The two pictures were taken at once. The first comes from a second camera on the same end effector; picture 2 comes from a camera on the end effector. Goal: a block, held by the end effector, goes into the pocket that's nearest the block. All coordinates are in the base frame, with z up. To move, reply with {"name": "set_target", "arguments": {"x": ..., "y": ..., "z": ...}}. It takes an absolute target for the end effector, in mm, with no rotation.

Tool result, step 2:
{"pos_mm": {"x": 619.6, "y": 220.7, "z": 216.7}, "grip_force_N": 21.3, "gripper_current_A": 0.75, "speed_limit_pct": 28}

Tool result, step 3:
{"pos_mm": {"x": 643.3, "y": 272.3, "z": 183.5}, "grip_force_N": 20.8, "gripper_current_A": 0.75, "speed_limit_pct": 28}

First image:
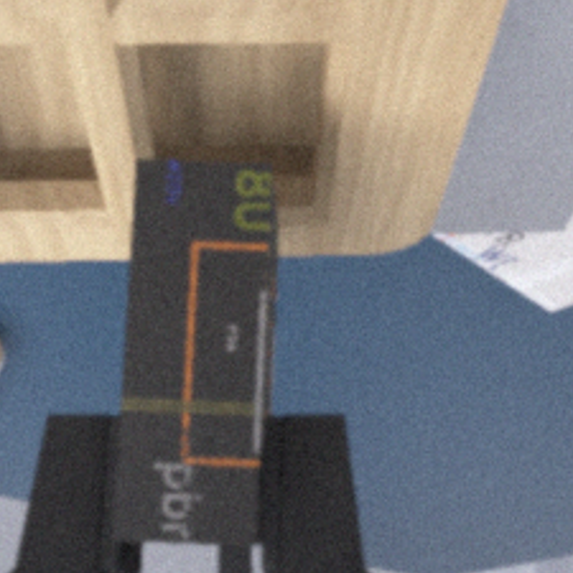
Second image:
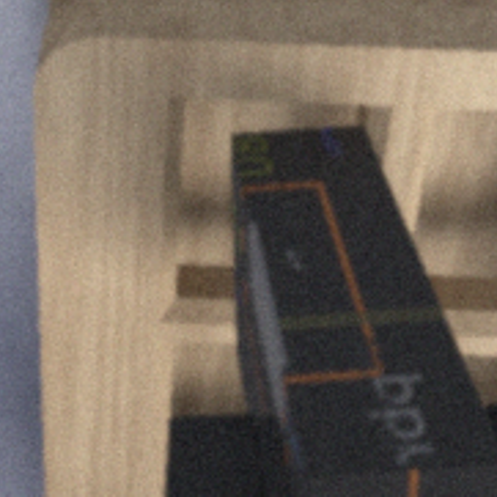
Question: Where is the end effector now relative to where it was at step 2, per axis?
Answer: {"x": 23.7, "y": 51.6, "z": -33.2}
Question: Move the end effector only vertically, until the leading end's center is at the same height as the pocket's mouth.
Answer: {"name": "set_target", "arguments": {"x": 643.3, "y": 272.3, "z": 178.4}}
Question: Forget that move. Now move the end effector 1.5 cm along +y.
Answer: {"name": "set_target", "arguments": {"x": 643.3, "y": 287.3, "z": 183.5}}
